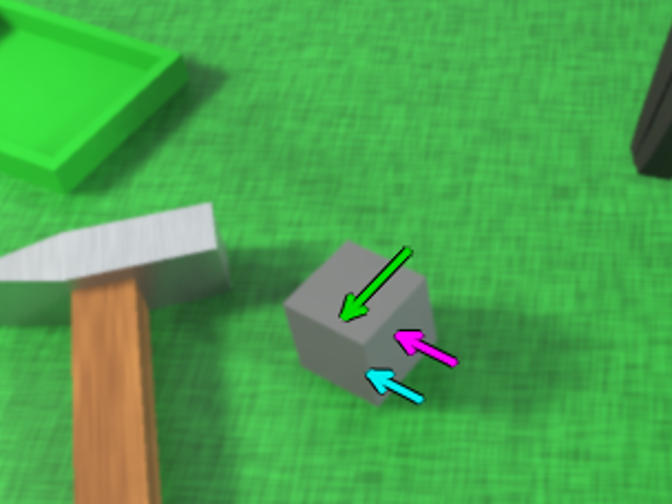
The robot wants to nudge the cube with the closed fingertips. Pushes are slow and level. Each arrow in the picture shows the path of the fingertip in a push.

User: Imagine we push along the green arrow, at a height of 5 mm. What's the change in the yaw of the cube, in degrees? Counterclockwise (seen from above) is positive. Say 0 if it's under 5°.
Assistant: 26
